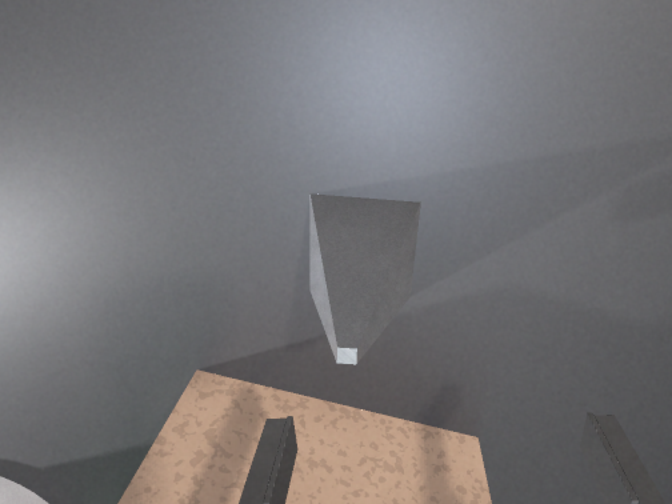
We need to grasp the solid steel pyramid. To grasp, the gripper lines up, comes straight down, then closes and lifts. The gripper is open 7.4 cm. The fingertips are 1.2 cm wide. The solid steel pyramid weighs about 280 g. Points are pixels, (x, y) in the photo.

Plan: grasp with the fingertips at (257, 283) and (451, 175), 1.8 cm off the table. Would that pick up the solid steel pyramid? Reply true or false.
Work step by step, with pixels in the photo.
Way in: clear.
The fingers overlap it by 3.2 cm from their tips.
They meet a corner or a slope.
That's too steep for friction to hold.
Answer: false
